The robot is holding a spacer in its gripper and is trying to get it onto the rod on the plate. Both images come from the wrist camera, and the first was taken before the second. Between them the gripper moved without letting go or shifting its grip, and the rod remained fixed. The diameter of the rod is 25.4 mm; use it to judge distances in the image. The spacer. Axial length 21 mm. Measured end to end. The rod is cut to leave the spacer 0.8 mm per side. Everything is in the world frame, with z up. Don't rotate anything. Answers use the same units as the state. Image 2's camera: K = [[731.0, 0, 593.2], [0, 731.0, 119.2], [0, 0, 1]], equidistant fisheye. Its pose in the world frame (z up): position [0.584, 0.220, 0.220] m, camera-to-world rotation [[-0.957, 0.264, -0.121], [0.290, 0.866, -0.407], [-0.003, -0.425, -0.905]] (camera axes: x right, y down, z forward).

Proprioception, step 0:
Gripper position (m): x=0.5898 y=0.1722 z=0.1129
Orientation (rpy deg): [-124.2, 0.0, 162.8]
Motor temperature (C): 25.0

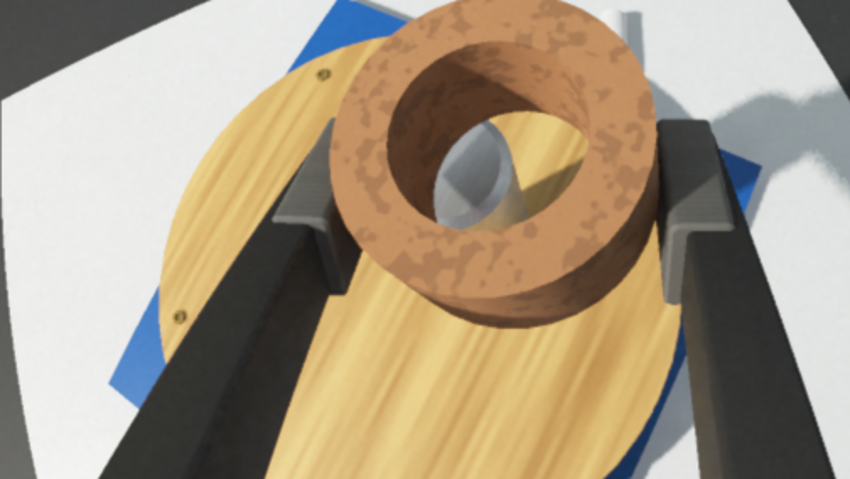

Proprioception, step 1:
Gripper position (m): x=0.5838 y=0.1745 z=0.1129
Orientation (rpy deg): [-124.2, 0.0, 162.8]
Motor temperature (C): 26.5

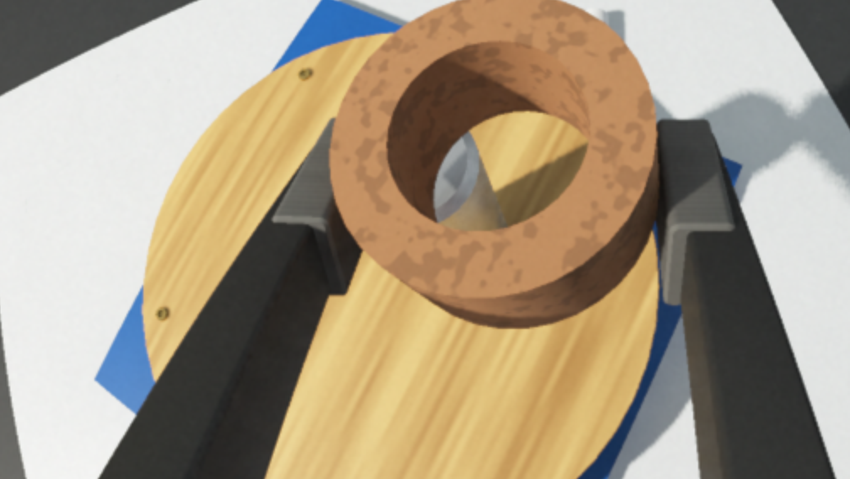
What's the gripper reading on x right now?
0.5838
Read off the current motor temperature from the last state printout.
26.5 C
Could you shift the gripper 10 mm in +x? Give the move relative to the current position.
x=0.0100 y=0.0000 z=0.0000
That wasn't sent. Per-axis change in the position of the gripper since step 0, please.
x=-0.0060 y=0.0023 z=0.0000
